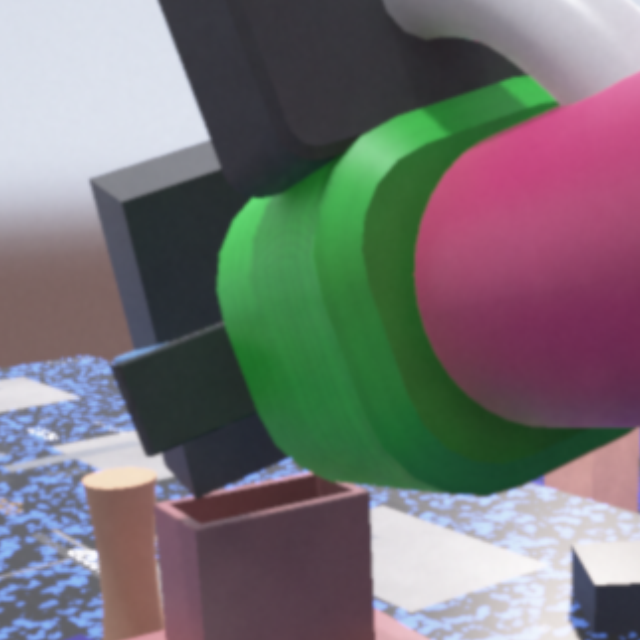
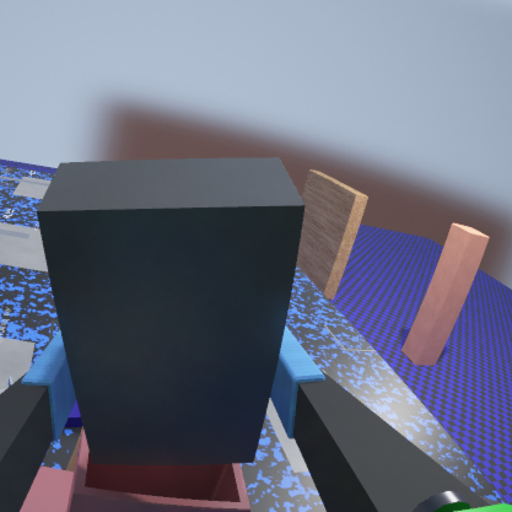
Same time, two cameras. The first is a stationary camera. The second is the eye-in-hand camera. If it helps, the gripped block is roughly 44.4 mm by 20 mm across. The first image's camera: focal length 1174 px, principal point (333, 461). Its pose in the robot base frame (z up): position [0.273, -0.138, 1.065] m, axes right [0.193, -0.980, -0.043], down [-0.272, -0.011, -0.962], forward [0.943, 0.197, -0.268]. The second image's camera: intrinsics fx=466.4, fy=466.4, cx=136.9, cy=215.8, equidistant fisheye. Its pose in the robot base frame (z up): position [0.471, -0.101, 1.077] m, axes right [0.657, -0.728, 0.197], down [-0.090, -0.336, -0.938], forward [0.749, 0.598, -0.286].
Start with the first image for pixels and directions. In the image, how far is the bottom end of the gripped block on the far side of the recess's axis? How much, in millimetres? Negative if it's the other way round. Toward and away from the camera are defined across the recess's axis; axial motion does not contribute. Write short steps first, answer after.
The first image: leading end at (254, 449), recess at (262, 497)
The second image: leading end at (173, 436), recess at (163, 470)
Let g be the gap along the axis, d the offset away from the first image's camera, and s the offset to the right in the first image
s ≈ -1.2 mm
In the first image it looks 12.8 mm out along the axis: 0.96 g + 0.29 d = 12.8
In the second image it looks 10.6 mm out along the axis: 0.69 g + 0.71 d - 0.12 s = 10.6
Solving: g = 12.6 mm, d = 2.5 mm
Answer: 2.5
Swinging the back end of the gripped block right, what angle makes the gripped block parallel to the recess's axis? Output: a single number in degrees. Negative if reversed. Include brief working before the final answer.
Leading end at (254, 449)
50 mm back along its center line: (219, 280)
If it were straight, that would be at (242, 261)
The difference has a component of 24.0 px left
At about 4.03 px/mm, that's 24.0 / 4.03 = 6.0 mm
Its back end leans asin(6.0 / 50) = 7° that way, so its leading end points right
Answer: 7
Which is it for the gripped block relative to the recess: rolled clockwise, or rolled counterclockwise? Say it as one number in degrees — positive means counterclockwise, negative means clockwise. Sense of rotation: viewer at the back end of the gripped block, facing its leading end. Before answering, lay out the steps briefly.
Across its leading end, its midline runs from (180, 482) to (325, 419)
Matched to the recess, that would run from (181, 483) to (324, 417)
So it's rolled about 2° clockwise
Answer: -2
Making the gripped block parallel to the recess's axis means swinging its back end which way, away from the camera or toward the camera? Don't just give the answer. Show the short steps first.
If it were straight, the gripped block would be seen about 75° from end-on
It's seen about 57° from end-on
Its back end leans 75 - 57 = 18° toward the camera, so its leading end points away from the camera
Answer: away
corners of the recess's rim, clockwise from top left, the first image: (168, 504), (315, 473), (354, 490), (201, 524)
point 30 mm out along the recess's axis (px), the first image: (255, 387)
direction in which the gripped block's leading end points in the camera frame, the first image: [0.14, 0.82, 0.56]
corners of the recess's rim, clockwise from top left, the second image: (90, 436), (230, 453), (240, 502), (84, 486)
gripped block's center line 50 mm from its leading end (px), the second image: (172, 309)
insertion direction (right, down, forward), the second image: [-0.20, 0.94, 0.29]
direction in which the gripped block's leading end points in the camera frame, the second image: [0.05, 0.86, 0.50]
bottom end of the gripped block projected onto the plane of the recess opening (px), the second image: (163, 464)
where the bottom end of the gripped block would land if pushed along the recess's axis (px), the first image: (257, 495)
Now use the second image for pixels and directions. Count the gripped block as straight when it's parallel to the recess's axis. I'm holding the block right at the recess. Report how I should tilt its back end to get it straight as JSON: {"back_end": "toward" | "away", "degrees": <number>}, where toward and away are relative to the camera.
{"back_end": "away", "degrees": 17}
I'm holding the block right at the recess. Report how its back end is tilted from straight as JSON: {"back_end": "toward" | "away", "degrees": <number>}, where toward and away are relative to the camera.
{"back_end": "toward", "degrees": 17}
